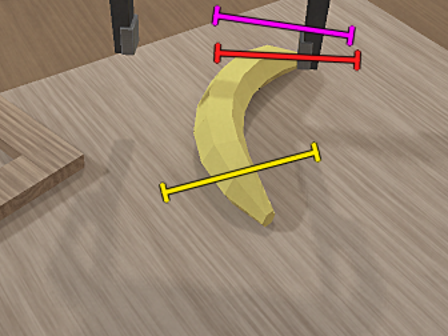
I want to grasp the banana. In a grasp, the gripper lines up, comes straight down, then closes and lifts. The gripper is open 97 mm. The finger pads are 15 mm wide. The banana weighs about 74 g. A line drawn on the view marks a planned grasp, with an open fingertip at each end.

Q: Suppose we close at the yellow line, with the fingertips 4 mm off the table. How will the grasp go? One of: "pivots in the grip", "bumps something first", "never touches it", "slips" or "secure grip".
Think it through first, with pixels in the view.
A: Open fingertips: (164, 192) and (315, 152)
Way in: clear.
The fingers overlap it by 21 mm from their tips.
Width at the pads: 29 mm
Once gripped, the pads press on it about 5° from head-on.
Weight: about 74 g
Center of mass: (236, 112), 46 mm horizontally from the middle of where it's gripped
The pads can hold that.
Answer: secure grip
